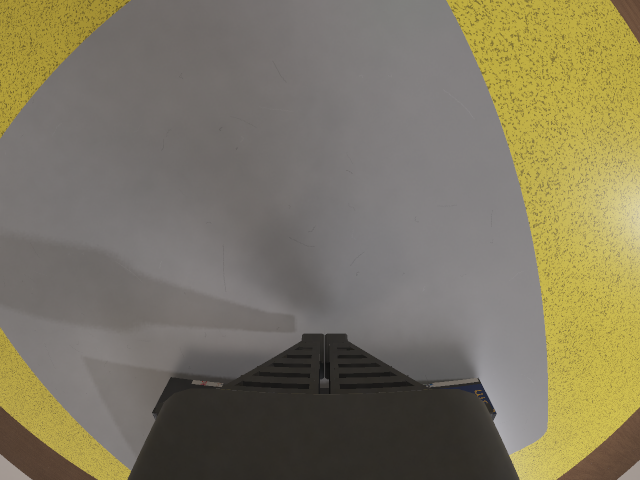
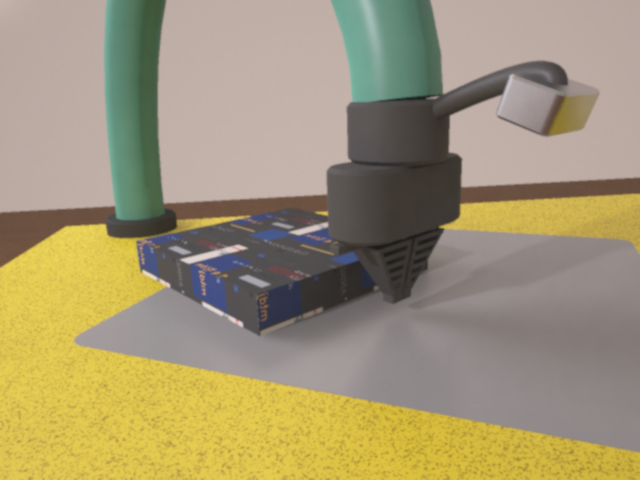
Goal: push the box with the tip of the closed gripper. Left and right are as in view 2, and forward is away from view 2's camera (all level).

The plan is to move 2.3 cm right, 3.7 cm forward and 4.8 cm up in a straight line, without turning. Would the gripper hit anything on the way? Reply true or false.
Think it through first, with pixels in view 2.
Path of the gripper's tip: (397, 298) to (419, 225)
Height above the table: 1.2 cm to 6.0 cm
Nothing is in the way.
Answer: false
